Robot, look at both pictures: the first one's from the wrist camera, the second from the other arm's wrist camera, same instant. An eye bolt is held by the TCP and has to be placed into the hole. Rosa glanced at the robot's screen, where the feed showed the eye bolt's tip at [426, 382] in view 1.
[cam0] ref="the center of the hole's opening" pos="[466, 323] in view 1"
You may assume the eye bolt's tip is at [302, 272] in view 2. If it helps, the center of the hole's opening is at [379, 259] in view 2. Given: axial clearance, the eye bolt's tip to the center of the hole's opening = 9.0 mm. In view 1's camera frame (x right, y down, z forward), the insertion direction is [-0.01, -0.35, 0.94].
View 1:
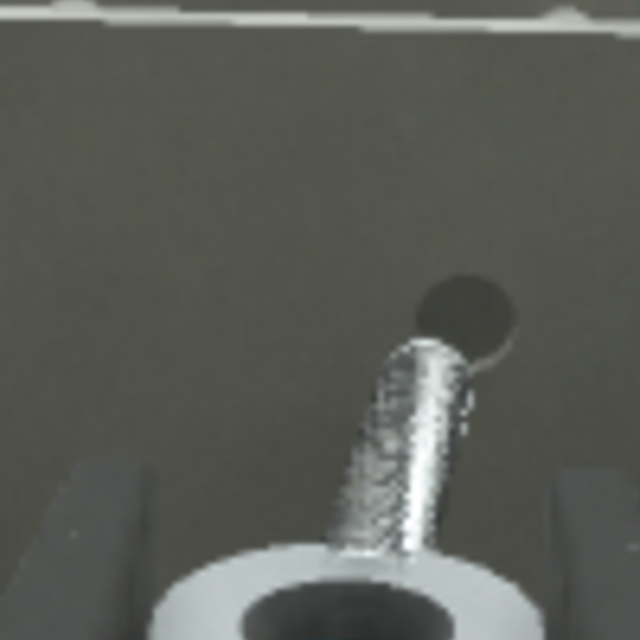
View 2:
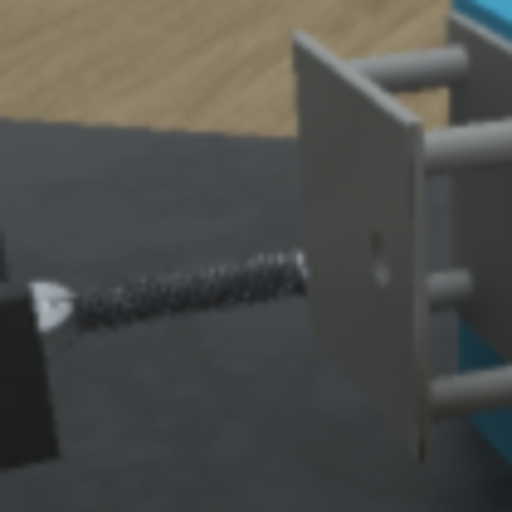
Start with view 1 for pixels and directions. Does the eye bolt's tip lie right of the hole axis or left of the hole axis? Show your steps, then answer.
Tip at [426, 382], hole at [466, 323]
Gap along the axis ≈ 9.0 mm
Pushed straight in, it lands at [423, 339]
Its miss has a component of 43.2 px left
Scale that way ≈ 15.36 px/mm
Offset = 43.2 / 15.36 = 2.8 mm
Answer: Left

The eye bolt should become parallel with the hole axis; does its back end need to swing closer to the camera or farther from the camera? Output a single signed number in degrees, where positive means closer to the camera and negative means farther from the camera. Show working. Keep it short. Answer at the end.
Tip at [426, 382]
30 mm back along its center line: [365, 593]
If it were straight, that would be at [435, 558]
The difference has a component of 31.2 px farther from the camera
At about 17.61 px/mm, that's 31.2 / 17.61 = 1.8 mm
Its back end leans asin(1.8 / 30) = 3° that way, so its tip points closer to the camera
Answer: 3

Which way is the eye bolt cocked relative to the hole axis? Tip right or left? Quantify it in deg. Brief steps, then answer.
Tip at [426, 382]
30 mm back along its center line: [365, 593]
If it were straight, that would be at [435, 558]
The difference has a component of 73.1 px left
At about 18.95 px/mm, that's 73.1 / 18.95 = 3.9 mm
Its back end leans asin(3.9 / 30) = 7° that way, so its tip points right
Answer: Right, 7°

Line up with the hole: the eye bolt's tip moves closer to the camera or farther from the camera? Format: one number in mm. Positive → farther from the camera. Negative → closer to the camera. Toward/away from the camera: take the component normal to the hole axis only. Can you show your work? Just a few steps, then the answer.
View 1: tip at [426, 382], hole at [466, 323]
View 2: tip at [302, 272], hole at [379, 259]
Let g be the gap along the axis, d the offset away from view 1's camera, and s the offset to the right in view 1
s ≈ -2.8 mm
In view 1 it looks 3.4 mm out along the axis: 0.29 g + 0.96 d + 0.02 s = 3.4
In view 2 it looks 9.5 mm out along the axis: 0.96 g + 0.07 d - 0.28 s = 9.5
Solving: g = 9.0 mm, d = 0.9 mm
Answer: -0.9
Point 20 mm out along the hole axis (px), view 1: [476, 422]
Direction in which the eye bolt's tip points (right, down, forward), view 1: [0.11, -0.41, 0.90]
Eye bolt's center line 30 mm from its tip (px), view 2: [56, 317]
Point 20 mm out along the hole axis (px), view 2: [219, 284]
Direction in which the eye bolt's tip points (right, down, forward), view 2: [0.97, -0.21, 0.14]
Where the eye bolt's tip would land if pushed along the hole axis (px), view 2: [372, 261]

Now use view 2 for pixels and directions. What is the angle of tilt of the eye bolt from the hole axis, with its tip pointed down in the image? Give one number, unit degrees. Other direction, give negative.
-1
